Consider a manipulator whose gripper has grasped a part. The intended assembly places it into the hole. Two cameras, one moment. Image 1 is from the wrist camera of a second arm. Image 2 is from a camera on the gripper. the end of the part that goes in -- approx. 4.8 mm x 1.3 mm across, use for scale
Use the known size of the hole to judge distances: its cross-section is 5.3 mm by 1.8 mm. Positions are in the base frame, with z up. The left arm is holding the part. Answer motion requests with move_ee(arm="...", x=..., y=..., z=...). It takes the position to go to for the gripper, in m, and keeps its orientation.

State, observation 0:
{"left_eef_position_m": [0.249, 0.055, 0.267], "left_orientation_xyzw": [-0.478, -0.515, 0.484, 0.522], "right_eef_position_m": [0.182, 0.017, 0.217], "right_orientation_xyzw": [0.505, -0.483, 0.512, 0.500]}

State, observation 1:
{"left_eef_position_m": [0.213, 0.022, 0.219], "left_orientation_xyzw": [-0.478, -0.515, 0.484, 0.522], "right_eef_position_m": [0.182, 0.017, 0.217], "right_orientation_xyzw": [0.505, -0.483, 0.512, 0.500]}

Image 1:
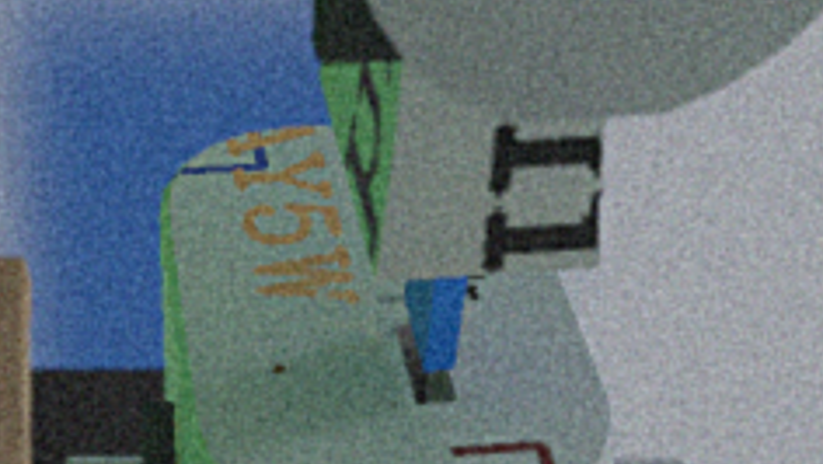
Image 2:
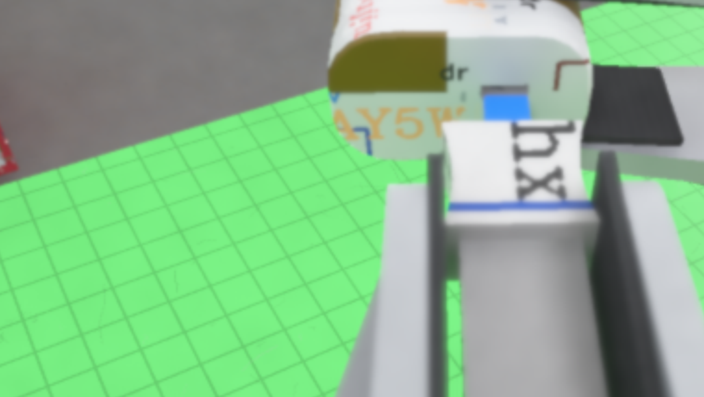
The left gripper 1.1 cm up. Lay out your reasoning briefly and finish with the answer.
Now at [0.213, 0.022, 0.219]
Move by [0.000, 0.000, 0.011]
x: 0.213 + 0.000 = 0.213
y: 0.022 + 0.000 = 0.022
z: 0.219 + 0.011 = 0.230
So: move_ee(arm="left", x=0.213, y=0.022, z=0.230)
